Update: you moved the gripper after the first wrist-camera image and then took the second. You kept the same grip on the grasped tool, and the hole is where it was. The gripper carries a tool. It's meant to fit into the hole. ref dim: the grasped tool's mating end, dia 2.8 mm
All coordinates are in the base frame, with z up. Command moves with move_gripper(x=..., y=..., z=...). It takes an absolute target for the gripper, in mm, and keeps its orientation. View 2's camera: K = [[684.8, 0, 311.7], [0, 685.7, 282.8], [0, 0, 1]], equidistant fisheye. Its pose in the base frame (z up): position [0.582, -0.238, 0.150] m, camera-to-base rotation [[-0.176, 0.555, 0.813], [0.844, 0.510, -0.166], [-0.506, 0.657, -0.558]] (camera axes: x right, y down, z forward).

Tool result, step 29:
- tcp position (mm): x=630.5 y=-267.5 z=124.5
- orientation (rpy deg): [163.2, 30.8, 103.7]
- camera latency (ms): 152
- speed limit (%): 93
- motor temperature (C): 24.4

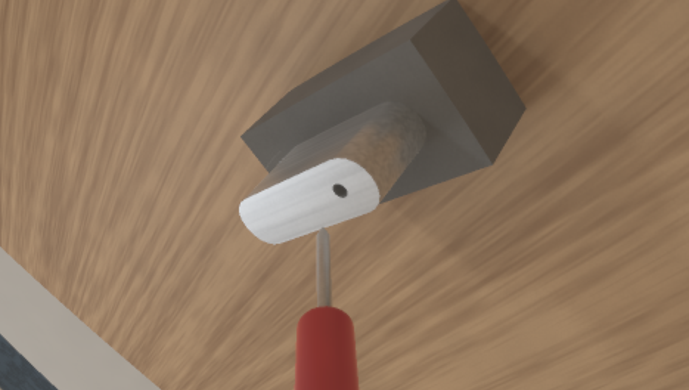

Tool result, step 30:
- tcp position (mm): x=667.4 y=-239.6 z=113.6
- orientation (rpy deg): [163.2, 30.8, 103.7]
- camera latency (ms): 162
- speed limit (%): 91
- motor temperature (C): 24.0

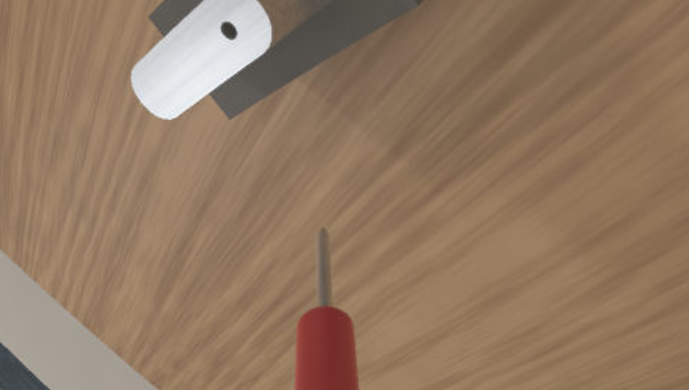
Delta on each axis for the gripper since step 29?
x=36.9 y=27.9 z=-10.9
